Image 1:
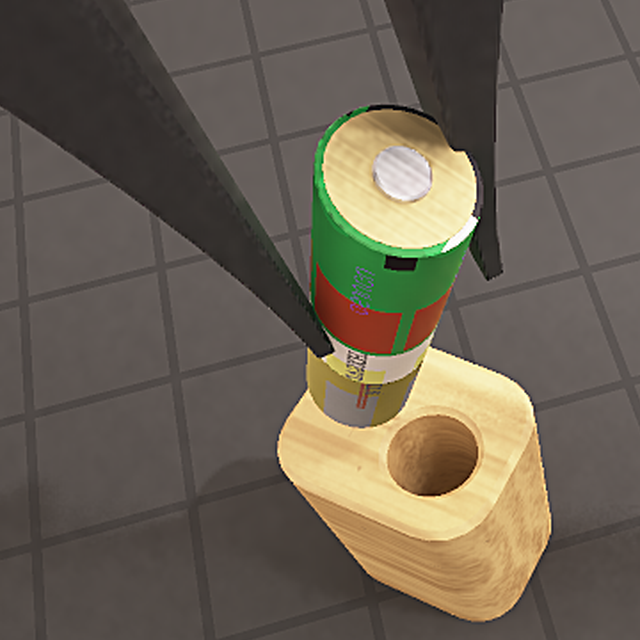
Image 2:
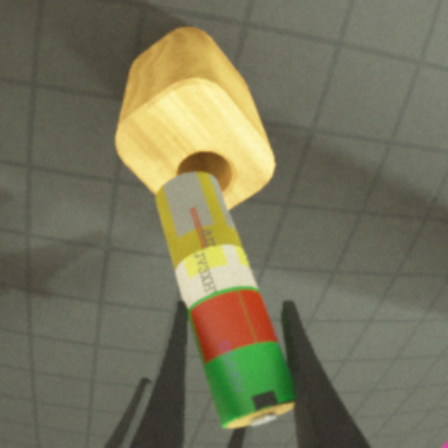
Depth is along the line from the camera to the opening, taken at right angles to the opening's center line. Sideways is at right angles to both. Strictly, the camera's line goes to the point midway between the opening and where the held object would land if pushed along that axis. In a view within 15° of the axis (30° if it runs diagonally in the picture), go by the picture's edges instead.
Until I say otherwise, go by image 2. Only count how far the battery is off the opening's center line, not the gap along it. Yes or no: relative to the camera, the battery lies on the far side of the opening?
No

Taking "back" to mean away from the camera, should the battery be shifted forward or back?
back

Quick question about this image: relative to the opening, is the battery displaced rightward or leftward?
It's displaced leftward.

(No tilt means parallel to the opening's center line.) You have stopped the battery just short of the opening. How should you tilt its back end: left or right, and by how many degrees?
Left, 11°

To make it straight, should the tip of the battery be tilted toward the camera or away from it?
The tip should be tilted 20° away from the camera.

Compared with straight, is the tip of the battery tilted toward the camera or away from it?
The tip is tilted 20° toward the camera.
